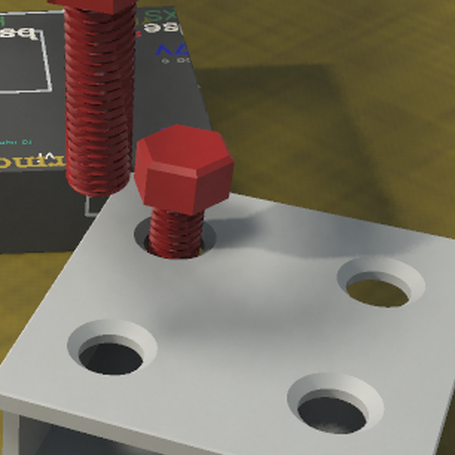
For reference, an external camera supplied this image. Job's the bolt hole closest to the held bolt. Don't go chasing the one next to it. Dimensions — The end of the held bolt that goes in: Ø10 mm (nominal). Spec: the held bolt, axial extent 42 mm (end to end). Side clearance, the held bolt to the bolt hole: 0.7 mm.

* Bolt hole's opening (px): x=112, y=346
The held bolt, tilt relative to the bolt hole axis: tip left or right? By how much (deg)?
Right, 3 degrees
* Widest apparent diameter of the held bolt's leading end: 63 px
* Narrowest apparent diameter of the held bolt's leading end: 42 px
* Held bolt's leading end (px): x=98, y=176
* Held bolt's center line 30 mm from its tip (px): x=100, y=1
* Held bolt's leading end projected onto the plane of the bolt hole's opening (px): x=86, y=350
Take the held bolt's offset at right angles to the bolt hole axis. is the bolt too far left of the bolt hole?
yes
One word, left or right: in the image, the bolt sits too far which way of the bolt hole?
left
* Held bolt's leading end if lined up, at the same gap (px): x=127, y=172
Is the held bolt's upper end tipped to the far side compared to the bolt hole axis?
No
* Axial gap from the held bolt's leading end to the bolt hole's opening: 33.8 mm
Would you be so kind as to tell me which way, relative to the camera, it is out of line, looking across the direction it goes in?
Toward the camera
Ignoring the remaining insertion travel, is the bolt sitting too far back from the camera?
No.
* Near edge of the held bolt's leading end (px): x=97, y=198
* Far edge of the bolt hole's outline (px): x=113, y=326
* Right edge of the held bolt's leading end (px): x=130, y=177
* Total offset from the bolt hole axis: 4.6 mm
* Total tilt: 10 degrees
